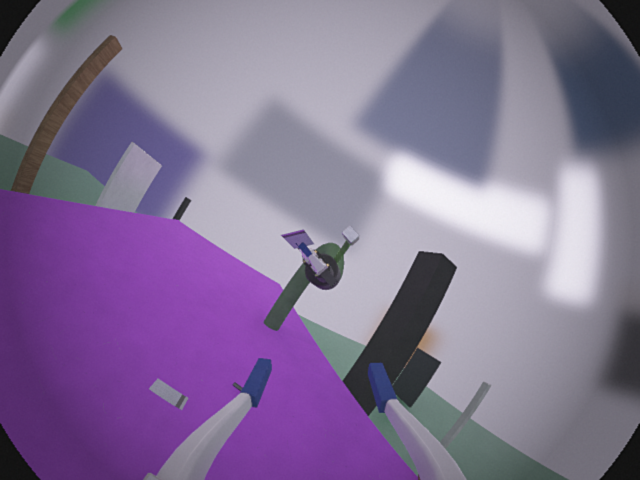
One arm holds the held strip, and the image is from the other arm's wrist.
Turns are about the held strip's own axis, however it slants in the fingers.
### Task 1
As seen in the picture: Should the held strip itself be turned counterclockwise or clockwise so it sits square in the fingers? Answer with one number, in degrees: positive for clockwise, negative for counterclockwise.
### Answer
-31.0
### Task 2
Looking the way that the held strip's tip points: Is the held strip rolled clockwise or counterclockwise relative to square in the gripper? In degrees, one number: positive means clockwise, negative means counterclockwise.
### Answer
-31.0
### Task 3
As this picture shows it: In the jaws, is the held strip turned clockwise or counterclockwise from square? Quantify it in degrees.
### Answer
clockwise, 31.0 deg
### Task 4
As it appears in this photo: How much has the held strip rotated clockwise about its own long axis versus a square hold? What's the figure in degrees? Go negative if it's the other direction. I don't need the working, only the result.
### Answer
+31.0
